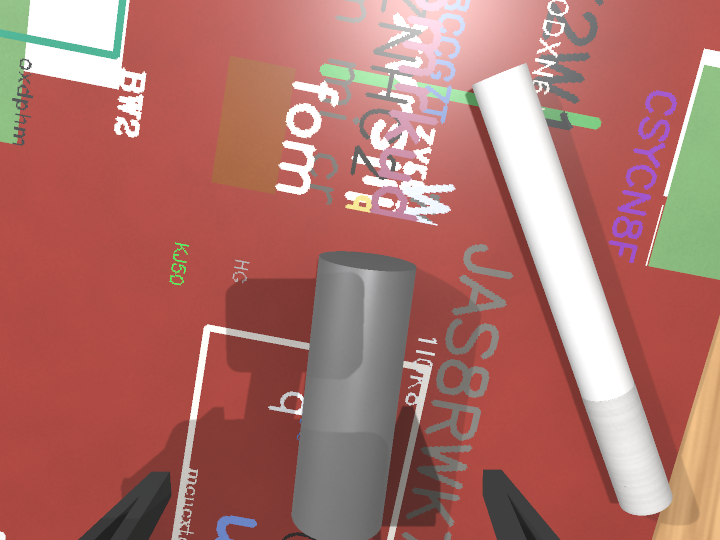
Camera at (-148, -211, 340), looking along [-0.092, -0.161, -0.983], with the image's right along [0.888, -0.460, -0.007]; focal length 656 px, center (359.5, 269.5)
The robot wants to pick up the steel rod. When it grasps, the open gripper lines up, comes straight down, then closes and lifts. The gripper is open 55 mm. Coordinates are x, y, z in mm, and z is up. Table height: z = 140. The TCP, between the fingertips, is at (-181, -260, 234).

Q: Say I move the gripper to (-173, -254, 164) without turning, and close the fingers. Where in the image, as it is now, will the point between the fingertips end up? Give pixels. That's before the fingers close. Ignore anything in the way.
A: (355, 327)

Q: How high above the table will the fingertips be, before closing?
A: 24 mm

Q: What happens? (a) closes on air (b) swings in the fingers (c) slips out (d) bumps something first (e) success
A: c

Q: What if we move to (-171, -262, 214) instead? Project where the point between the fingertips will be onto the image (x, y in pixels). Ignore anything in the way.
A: (382, 423)

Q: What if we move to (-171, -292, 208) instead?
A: (443, 526)

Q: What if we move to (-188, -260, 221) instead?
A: (297, 465)

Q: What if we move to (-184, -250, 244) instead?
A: (274, 475)

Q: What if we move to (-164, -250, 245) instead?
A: (388, 423)

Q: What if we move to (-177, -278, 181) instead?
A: (385, 431)

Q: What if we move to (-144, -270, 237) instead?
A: (547, 450)
